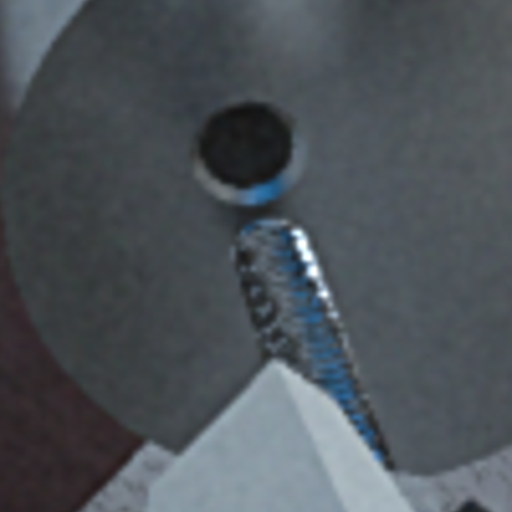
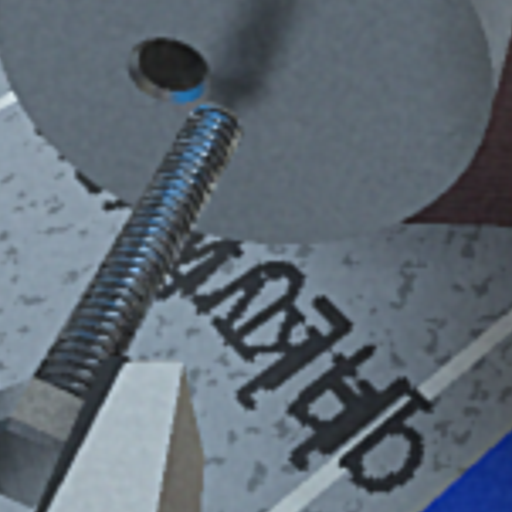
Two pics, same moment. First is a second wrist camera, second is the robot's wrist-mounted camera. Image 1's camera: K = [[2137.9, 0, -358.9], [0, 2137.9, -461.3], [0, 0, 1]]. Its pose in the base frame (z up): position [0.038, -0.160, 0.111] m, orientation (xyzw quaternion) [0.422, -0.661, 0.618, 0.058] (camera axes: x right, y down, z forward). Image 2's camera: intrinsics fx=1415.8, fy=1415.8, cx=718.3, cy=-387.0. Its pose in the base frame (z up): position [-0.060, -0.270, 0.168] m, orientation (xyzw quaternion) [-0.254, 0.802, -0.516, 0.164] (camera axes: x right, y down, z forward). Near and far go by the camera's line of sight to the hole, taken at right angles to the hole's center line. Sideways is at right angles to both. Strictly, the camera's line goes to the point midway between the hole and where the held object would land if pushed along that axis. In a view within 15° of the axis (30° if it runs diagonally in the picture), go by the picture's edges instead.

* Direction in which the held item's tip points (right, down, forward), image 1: [0.11, -0.20, 0.97]
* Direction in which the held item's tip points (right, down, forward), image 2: [0.10, -0.41, 0.91]
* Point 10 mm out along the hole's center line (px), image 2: (127, 144)
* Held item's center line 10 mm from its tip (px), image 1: (296, 325)
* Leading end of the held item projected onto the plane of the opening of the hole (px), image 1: (263, 232)
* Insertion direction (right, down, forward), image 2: [0.04, -0.41, 0.91]
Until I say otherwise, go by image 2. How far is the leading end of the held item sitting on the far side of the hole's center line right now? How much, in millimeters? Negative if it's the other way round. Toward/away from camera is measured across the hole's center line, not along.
1
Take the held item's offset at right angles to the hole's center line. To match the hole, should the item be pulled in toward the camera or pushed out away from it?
Pulled in
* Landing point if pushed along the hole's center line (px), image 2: (226, 105)
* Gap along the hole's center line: 3 mm
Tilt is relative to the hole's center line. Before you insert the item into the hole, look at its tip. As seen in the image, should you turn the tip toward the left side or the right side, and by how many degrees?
The left side, 2.8 degrees
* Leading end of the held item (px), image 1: (271, 251)
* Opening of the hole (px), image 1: (248, 152)
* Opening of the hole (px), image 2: (169, 71)
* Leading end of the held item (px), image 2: (217, 124)
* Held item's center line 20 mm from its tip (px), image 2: (123, 289)
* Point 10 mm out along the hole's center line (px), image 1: (277, 225)
